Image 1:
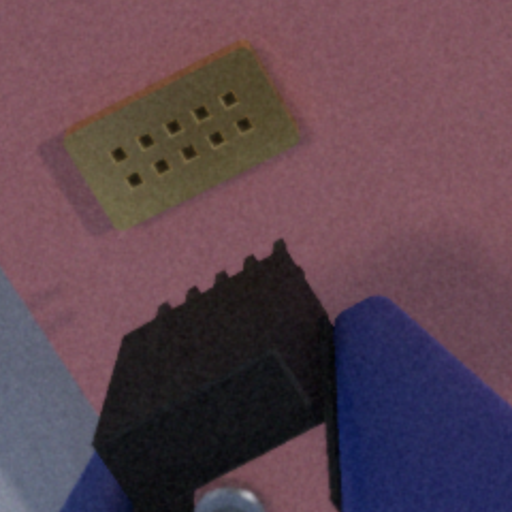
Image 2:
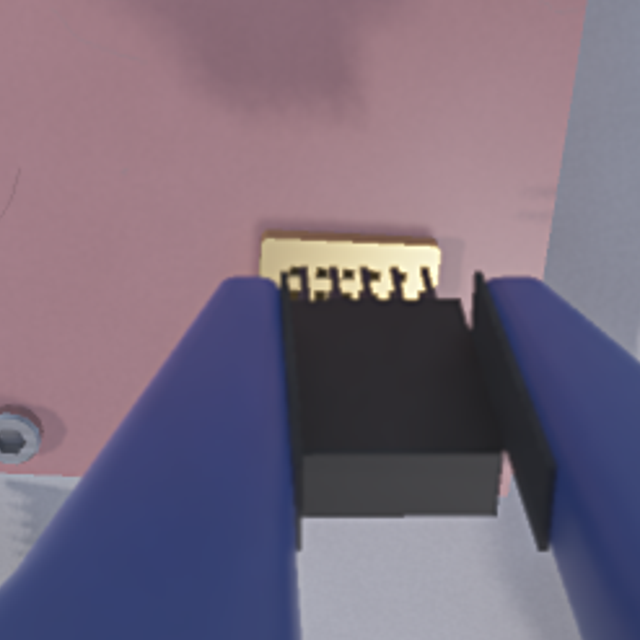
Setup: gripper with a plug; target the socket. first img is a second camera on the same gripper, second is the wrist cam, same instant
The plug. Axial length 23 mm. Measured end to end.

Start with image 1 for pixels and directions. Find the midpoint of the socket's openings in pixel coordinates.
(181, 140)
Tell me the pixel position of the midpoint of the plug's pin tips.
(231, 289)
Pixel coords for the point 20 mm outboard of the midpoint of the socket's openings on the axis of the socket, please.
(170, 250)
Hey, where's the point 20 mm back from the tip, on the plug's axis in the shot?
(211, 410)
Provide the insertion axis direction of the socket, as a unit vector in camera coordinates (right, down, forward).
[0.00, -0.36, 0.93]
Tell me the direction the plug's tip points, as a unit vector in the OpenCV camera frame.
[0.05, -0.29, 0.96]
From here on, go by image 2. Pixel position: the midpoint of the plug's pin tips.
(362, 281)
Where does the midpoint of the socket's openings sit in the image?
(347, 286)
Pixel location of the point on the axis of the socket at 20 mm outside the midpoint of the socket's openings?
(368, 412)
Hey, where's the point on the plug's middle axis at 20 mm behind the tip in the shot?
(392, 449)
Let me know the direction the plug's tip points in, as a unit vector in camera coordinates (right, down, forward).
[-0.01, -0.42, 0.91]
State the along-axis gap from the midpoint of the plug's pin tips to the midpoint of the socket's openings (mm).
13 mm
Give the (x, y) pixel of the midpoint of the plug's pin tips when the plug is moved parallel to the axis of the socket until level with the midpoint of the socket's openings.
(349, 212)
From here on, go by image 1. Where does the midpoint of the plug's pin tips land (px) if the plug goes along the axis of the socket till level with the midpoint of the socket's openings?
(233, 216)
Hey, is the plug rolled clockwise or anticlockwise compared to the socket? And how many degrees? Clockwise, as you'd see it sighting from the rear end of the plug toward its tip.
anticlockwise, 3°
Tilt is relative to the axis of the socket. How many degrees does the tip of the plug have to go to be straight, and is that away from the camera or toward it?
4°, toward the camera
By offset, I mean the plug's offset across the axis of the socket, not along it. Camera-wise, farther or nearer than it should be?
Farther
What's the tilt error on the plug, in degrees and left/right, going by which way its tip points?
3° right
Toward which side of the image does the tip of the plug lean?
Right
